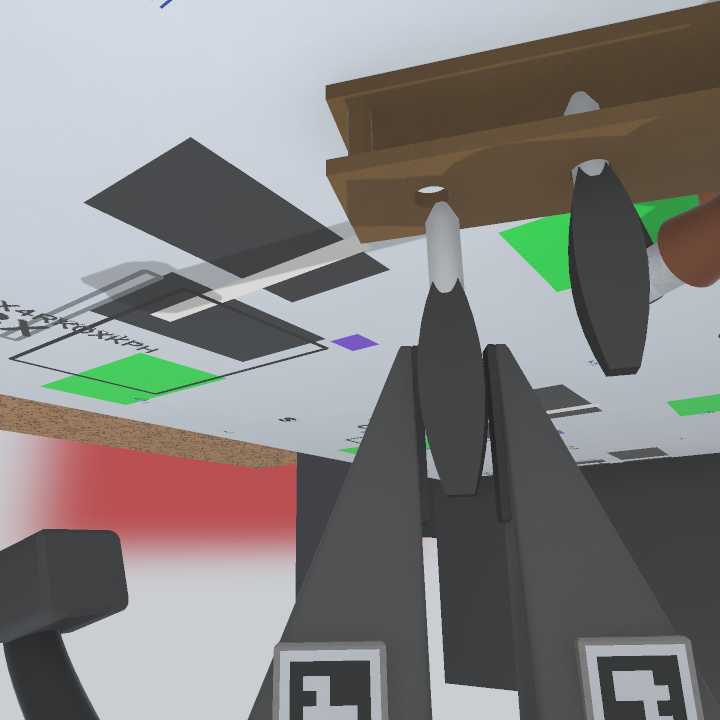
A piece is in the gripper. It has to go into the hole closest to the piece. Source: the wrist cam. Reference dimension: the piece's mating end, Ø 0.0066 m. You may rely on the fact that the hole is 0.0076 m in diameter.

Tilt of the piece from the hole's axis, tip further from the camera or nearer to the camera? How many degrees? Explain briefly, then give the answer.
If it were straight, the piece would be seen about 58° from end-on
It's seen about 58° from end-on
Its rear end leans 58 - 58 = 0°
So: 0 deg

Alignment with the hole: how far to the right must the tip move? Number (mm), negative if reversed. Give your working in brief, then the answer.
Tip at [440, 205], hole at [431, 197]
Gap along the axis ≈ 2.0 mm
Pushed straight in, it lands at [440, 196]
Its miss has a component of 8.8 px to the right
Scale that way ≈ 5.01 px/mm
Offset = 8.8 / 5.01 = 1.8 mm
So: -1.8

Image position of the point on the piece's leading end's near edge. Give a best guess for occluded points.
[440, 201]

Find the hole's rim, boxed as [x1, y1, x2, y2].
[412, 186, 450, 207]

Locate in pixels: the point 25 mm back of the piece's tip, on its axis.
[449, 320]

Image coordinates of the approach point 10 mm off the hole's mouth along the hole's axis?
[434, 241]

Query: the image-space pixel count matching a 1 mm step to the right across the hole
5.0

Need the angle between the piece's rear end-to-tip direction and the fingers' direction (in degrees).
0 deg

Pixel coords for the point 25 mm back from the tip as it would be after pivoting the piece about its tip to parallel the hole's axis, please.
[449, 320]
